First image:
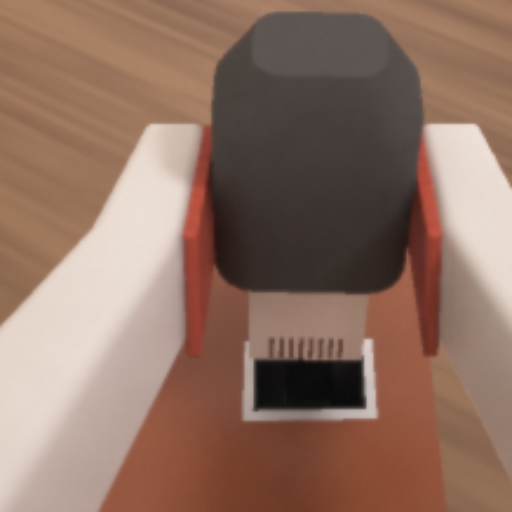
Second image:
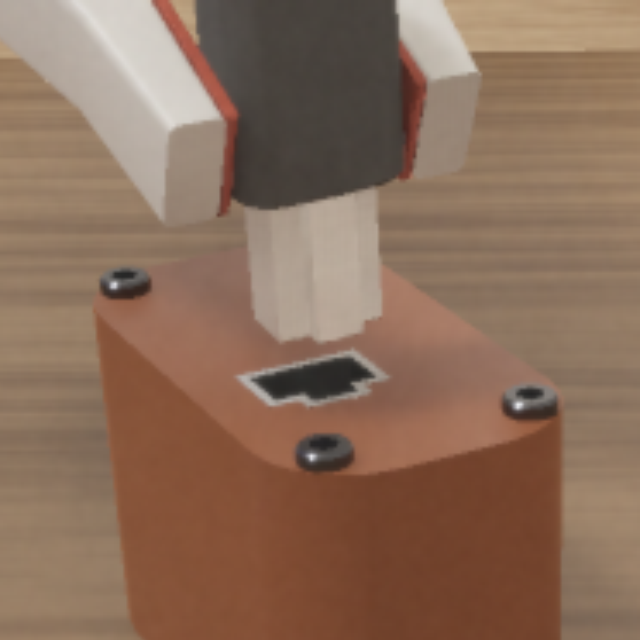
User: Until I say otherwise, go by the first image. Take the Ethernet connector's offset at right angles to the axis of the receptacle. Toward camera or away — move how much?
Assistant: 1.4 mm toward the camera.
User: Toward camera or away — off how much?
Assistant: 1.4 mm away from the camera.
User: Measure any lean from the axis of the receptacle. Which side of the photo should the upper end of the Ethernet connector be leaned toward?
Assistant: The left.
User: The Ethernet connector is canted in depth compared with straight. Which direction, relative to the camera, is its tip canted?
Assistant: Toward the camera
